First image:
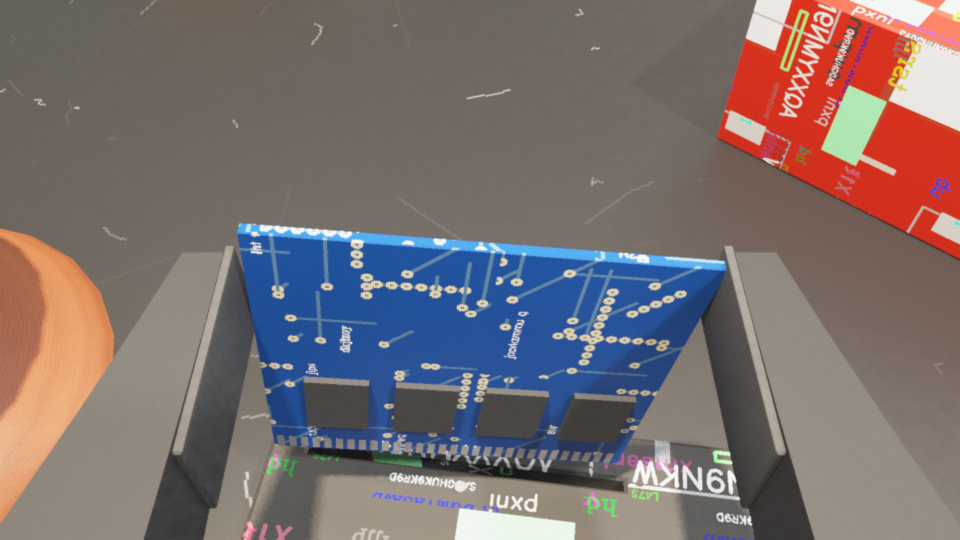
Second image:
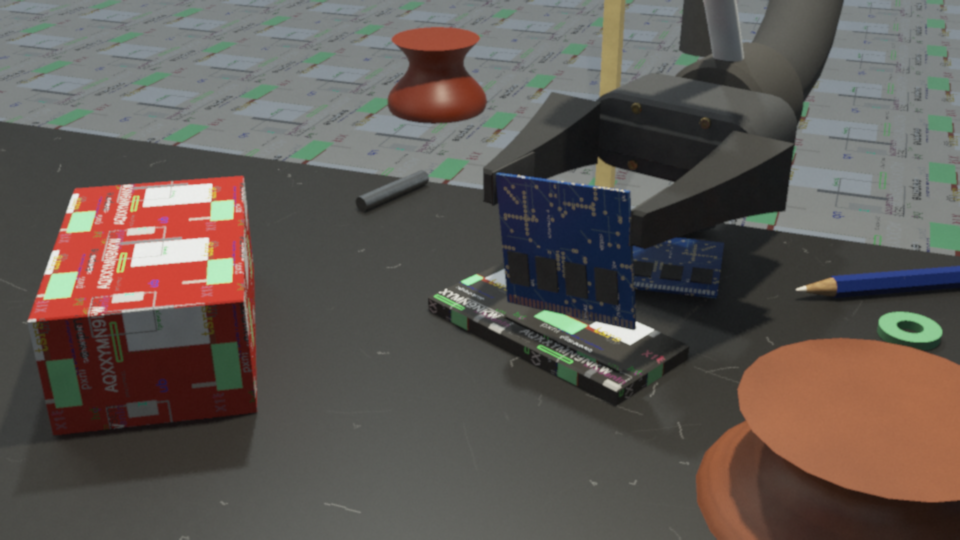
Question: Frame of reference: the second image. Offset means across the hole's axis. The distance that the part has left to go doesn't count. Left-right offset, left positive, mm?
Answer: -3.6 mm
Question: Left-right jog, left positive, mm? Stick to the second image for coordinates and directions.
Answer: 3.6 mm
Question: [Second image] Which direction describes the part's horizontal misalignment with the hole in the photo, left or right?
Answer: Right
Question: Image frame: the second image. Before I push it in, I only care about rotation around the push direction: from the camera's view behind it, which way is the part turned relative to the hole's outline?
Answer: Counterclockwise
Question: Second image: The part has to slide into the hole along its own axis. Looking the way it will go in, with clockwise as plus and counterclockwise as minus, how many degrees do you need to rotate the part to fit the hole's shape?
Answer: +8°
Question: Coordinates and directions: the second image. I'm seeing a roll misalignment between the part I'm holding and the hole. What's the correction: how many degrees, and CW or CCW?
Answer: 8° CW
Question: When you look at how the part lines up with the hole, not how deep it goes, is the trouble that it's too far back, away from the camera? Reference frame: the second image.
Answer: Yes
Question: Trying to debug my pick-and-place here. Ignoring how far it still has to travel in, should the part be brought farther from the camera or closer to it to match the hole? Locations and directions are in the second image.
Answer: Closer
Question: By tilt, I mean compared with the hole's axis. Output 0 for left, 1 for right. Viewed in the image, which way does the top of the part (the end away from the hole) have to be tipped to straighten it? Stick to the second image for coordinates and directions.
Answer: 1
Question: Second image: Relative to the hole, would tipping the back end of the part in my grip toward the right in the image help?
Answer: Yes
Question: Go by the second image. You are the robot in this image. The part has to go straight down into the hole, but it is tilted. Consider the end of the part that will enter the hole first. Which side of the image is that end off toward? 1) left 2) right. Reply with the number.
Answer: 2
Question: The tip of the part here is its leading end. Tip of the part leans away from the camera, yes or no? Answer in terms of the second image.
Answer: No
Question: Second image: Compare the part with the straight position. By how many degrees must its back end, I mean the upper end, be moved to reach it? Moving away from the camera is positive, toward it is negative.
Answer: -4°
